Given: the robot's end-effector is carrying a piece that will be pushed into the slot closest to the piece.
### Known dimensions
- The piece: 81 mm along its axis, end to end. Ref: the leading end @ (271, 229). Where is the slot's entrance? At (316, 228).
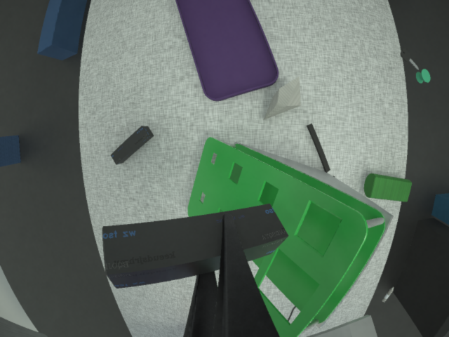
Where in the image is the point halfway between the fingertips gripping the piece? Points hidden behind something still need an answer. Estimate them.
(215, 229)
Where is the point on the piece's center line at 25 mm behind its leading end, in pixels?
(230, 239)
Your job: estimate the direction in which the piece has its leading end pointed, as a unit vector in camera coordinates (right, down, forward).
[0.90, -0.06, 0.44]
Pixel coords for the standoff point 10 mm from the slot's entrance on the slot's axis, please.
(307, 229)
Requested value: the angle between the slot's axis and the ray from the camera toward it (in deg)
33°
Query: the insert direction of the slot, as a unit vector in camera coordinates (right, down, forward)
[0.84, 0.14, 0.52]
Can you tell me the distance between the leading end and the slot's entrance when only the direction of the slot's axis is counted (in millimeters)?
39.5 mm
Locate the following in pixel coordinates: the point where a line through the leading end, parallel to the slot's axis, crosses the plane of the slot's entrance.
(312, 225)
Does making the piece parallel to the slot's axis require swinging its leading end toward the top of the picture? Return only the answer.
no
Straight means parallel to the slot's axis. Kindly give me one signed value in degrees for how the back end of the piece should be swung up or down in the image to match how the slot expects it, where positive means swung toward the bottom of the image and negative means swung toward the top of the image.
-9°
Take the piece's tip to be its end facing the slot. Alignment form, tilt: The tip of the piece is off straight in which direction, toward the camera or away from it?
The tip is off straight by 9° toward the camera.
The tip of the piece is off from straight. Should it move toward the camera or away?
away
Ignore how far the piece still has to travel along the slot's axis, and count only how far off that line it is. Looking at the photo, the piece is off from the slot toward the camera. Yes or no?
No
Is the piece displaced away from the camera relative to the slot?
Yes
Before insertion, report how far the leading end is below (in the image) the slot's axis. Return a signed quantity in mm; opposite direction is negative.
-1.9
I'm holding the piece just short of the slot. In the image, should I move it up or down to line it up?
down
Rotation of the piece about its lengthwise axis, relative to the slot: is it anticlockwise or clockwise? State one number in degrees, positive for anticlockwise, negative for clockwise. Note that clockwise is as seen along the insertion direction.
-25
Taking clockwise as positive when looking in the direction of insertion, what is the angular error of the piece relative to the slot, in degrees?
25°
